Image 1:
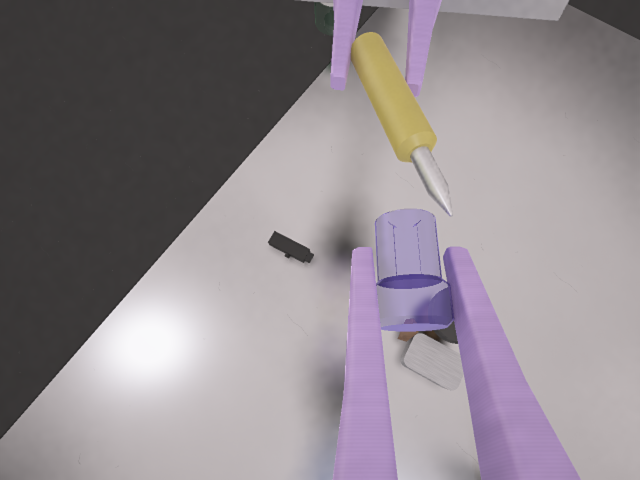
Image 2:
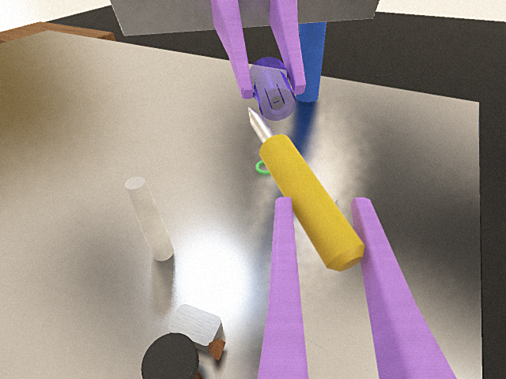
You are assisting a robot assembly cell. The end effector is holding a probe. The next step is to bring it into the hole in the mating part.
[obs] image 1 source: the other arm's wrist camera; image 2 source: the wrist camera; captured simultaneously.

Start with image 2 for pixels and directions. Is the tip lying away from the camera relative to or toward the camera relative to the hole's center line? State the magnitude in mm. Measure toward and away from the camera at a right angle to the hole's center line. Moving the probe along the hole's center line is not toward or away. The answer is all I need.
Toward, 3.2 mm

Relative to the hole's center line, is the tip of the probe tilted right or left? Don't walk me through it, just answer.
Left

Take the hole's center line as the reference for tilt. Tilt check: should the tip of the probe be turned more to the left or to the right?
right

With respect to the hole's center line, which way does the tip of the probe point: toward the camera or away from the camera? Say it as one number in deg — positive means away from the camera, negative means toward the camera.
-13

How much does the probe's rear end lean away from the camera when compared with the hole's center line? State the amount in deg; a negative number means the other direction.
13

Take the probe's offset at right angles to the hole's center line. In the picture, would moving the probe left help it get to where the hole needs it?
No

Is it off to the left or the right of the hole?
left
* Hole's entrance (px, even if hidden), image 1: (404, 220)
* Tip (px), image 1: (451, 216)
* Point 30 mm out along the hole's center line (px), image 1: (396, 110)
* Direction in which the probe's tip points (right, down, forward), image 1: [0.27, 0.85, -0.45]
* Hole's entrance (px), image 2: (277, 105)
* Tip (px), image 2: (248, 108)
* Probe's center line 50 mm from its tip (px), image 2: (321, 220)
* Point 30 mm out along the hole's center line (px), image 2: (297, 157)
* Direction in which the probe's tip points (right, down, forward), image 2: [-0.40, -0.75, 0.53]
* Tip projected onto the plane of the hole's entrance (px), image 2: (248, 106)
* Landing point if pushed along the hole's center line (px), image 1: (451, 219)
